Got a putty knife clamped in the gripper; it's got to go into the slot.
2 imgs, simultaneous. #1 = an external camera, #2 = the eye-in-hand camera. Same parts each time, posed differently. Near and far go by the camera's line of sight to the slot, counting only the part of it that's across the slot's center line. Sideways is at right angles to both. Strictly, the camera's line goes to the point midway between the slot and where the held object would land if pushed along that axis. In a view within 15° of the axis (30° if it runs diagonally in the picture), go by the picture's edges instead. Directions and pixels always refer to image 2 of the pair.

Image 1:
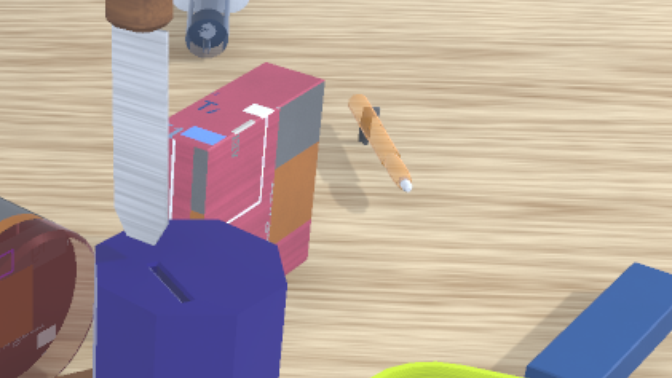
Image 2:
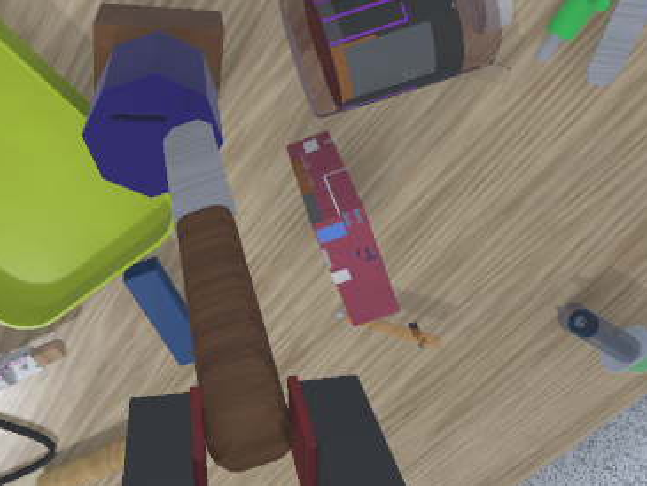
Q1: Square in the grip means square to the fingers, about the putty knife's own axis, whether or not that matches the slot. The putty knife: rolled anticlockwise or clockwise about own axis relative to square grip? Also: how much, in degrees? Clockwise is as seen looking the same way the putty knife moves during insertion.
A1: Anticlockwise, 15°
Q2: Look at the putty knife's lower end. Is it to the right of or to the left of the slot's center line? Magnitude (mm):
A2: Right, 19 mm
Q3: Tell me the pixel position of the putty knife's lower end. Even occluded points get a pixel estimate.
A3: (185, 124)
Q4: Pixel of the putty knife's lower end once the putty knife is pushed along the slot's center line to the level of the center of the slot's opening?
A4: (185, 120)
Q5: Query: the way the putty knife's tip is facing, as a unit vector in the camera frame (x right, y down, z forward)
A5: [-0.14, -0.50, 0.85]

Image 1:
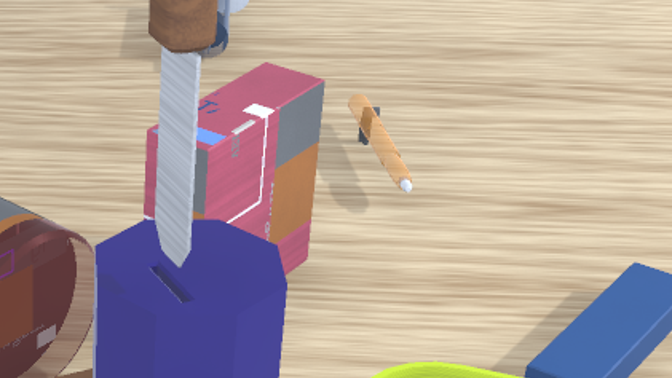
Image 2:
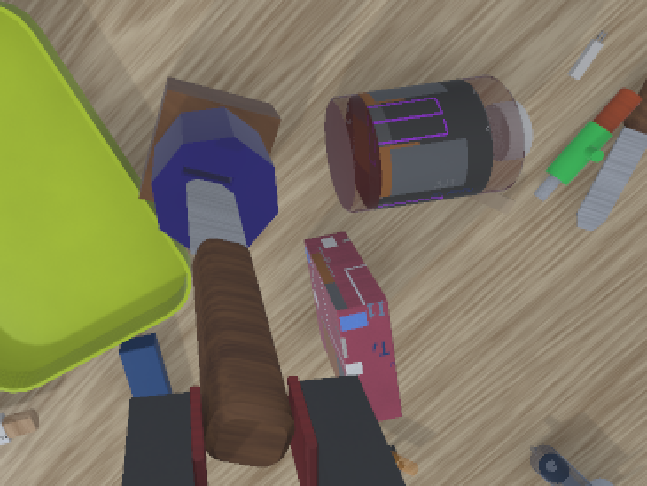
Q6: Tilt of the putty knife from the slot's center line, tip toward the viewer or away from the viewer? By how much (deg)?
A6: 0°
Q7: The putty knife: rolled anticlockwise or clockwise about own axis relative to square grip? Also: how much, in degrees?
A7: Clockwise, 19°
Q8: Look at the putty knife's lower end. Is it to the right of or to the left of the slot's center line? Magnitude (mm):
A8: 0 mm
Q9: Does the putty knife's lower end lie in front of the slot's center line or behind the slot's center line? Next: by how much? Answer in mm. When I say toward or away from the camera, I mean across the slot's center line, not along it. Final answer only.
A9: 0 mm
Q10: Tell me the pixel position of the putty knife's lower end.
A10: (208, 182)
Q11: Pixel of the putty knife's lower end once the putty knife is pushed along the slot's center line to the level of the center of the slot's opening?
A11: (207, 175)
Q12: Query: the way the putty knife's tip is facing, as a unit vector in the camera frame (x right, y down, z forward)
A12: [-0.07, -0.32, 0.95]

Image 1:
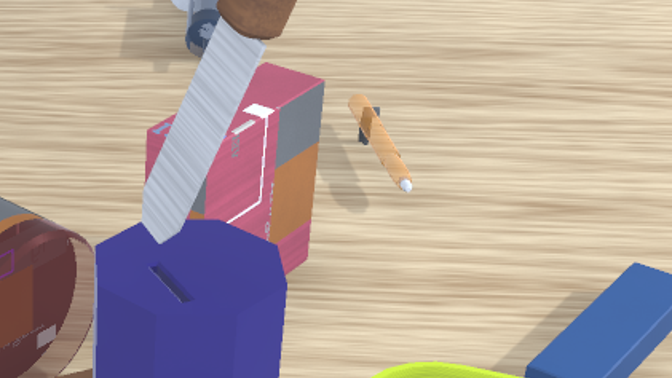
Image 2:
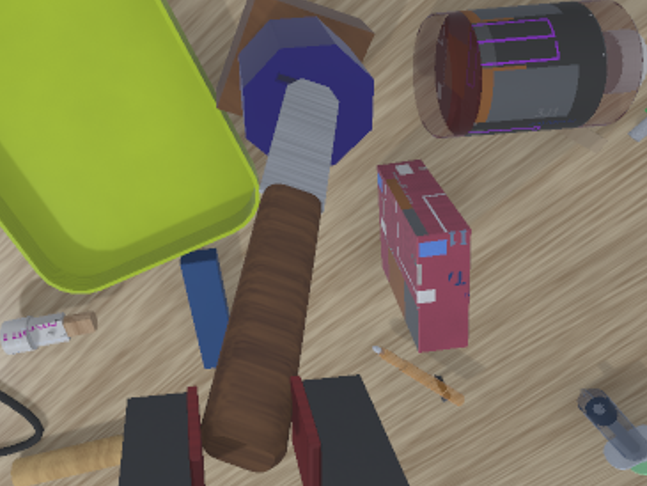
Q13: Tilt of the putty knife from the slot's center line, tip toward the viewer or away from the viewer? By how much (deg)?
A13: Toward, 7°
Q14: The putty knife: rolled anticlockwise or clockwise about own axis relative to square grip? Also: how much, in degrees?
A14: Clockwise, 15°
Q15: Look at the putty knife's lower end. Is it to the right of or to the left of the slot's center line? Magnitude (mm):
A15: Right, 5 mm
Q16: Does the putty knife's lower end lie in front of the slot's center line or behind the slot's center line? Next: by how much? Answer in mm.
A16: In front, 5 mm
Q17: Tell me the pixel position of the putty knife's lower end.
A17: (315, 83)
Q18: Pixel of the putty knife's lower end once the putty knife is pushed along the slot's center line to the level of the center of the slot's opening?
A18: (308, 69)
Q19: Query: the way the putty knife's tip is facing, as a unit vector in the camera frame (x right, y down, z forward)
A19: [0.23, -0.61, 0.76]

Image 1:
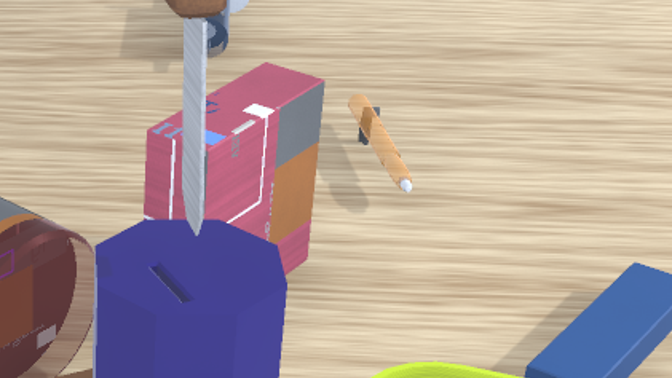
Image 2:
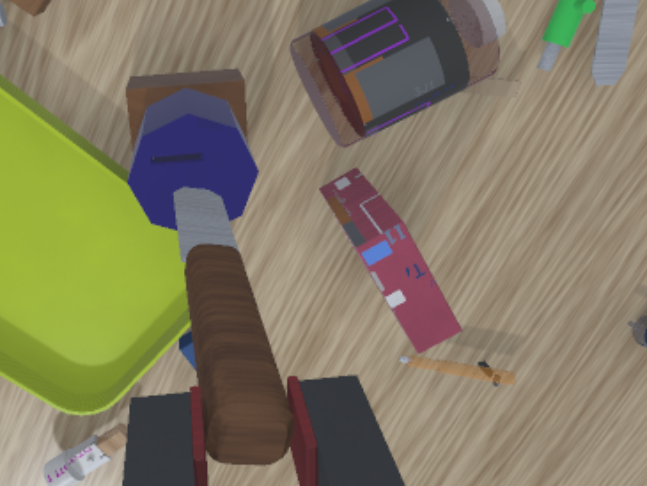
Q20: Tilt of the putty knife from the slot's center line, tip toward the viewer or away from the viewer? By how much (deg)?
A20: Away, 1°
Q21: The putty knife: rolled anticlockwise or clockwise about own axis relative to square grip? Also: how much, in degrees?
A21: Clockwise, 13°
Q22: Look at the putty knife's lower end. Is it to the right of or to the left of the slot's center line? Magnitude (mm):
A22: Right, 7 mm
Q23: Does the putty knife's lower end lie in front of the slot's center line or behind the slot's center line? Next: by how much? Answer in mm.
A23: Behind, 10 mm
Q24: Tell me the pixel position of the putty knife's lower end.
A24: (196, 188)
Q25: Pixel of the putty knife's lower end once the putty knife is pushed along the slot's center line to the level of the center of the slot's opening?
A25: (195, 178)
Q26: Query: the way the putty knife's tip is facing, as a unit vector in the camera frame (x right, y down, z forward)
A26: [-0.11, -0.30, 0.95]
